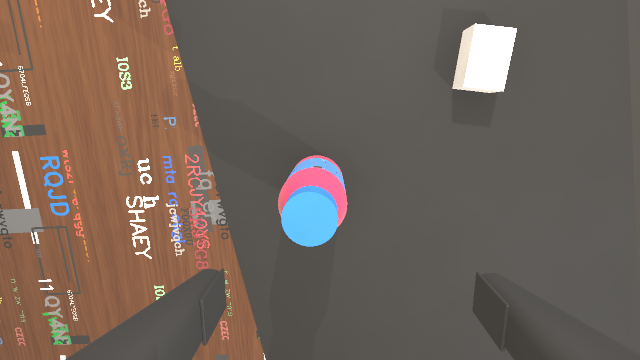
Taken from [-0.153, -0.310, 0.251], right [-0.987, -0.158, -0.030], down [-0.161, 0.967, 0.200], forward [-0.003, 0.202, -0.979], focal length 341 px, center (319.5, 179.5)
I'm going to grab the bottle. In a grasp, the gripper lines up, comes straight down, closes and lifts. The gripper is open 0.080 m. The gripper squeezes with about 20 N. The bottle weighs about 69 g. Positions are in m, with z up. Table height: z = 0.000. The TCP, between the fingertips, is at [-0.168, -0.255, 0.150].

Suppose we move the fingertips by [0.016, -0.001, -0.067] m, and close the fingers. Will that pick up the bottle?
Yes.

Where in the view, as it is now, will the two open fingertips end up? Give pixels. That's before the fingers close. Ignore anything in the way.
[234, 214] and [389, 215]

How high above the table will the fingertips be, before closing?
0.083 m
